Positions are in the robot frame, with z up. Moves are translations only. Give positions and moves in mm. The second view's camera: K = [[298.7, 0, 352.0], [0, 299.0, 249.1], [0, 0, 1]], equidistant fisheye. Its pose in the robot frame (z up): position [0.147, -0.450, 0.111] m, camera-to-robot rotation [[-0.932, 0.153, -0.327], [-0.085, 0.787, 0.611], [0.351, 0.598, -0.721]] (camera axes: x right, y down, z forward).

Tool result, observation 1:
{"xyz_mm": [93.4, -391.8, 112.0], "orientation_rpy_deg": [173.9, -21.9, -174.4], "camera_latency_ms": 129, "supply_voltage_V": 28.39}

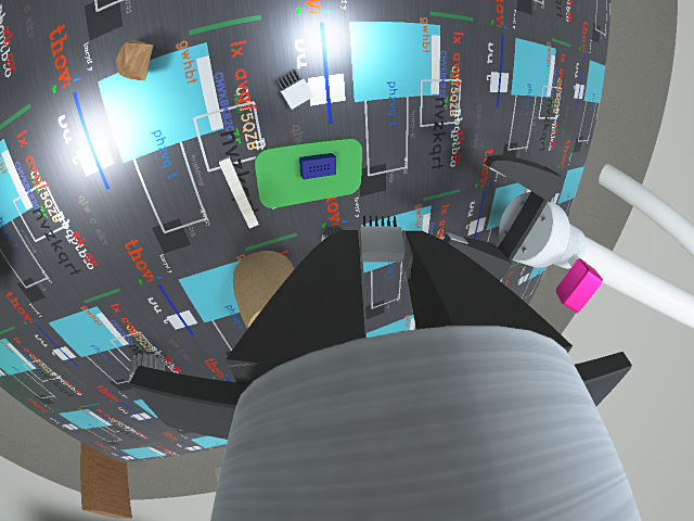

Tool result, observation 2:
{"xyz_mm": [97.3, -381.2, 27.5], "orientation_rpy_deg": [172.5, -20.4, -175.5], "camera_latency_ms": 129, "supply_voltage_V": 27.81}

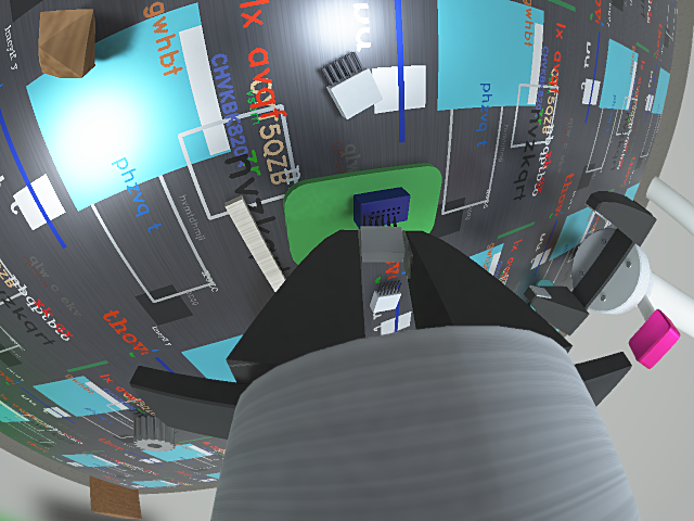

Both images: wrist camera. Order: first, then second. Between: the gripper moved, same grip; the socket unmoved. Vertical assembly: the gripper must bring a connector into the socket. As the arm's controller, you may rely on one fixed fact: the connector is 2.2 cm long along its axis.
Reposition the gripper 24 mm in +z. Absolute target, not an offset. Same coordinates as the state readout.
[97.3, -381.2, 51.5]
